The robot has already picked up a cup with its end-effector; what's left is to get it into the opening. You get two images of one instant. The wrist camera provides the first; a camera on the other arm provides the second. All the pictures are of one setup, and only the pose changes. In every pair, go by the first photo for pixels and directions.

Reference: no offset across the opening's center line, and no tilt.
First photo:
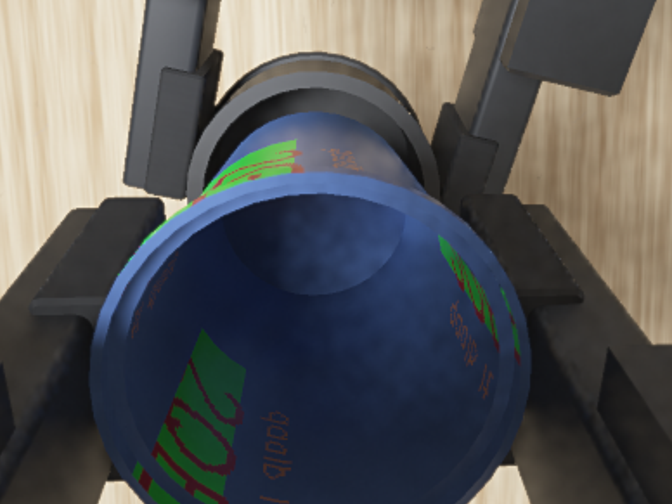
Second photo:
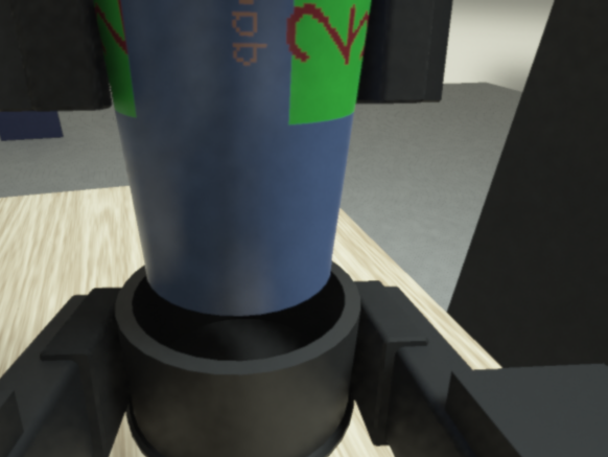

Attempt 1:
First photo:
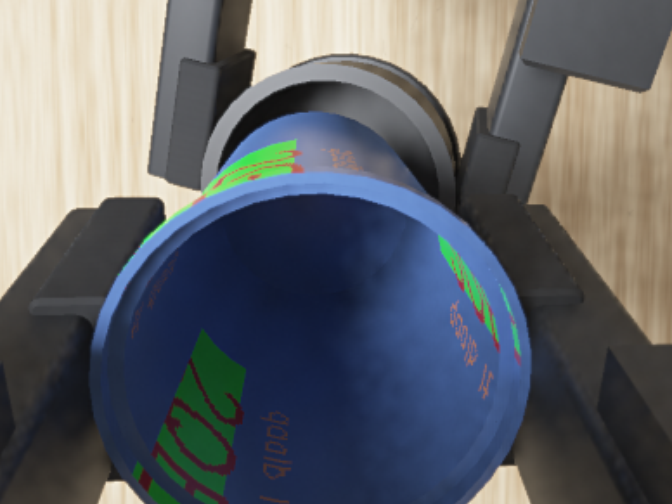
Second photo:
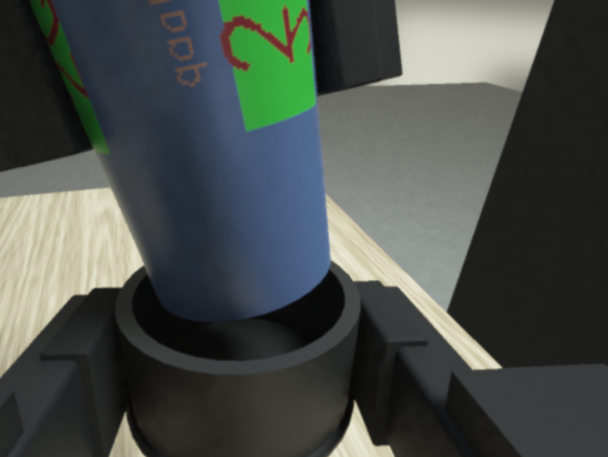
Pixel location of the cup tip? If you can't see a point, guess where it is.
[315, 207]
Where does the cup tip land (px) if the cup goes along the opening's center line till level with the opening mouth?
[319, 203]

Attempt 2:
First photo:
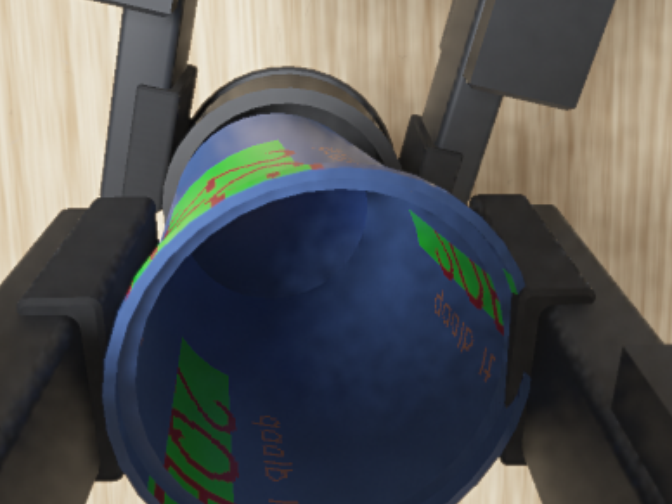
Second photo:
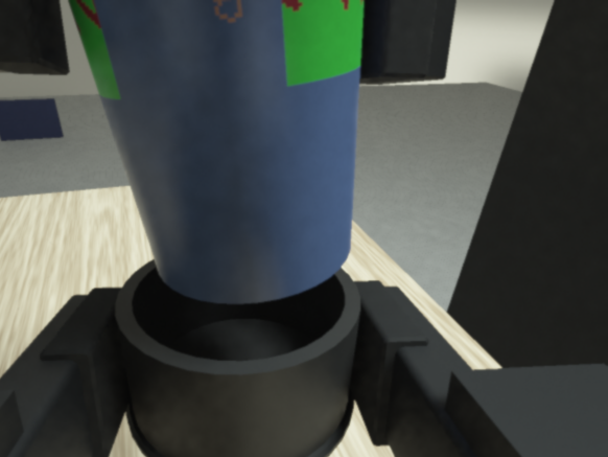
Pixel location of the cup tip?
[276, 210]
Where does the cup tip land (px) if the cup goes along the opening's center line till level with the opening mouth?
[277, 193]

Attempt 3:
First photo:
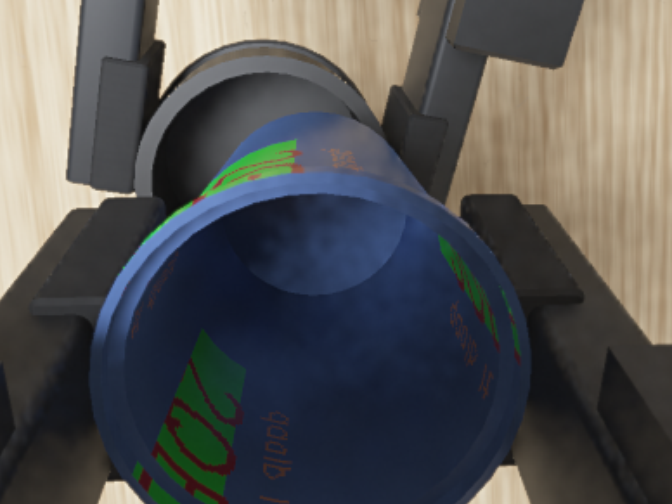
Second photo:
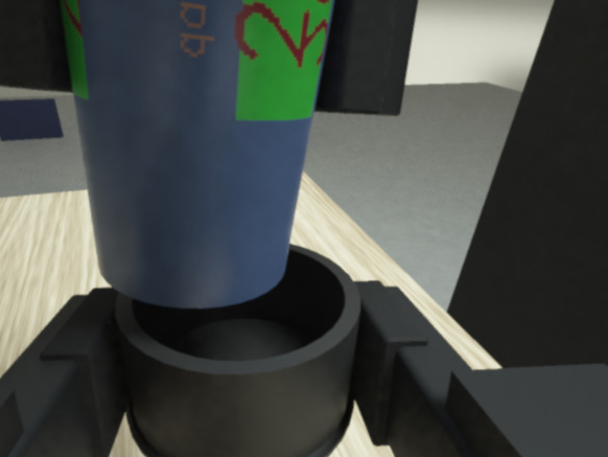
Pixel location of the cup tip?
[315, 207]
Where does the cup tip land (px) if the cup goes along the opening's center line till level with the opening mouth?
[312, 197]

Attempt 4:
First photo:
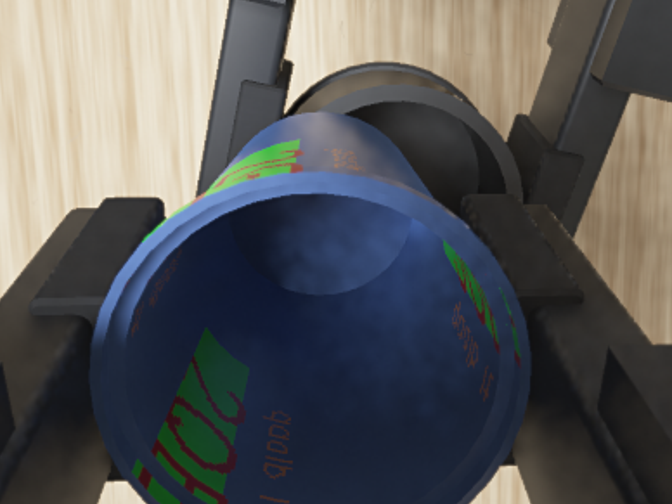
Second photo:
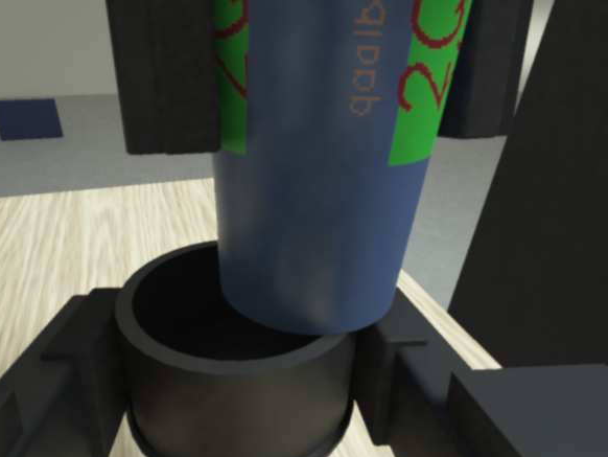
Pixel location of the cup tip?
[321, 208]
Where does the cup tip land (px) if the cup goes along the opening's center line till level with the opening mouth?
[321, 207]
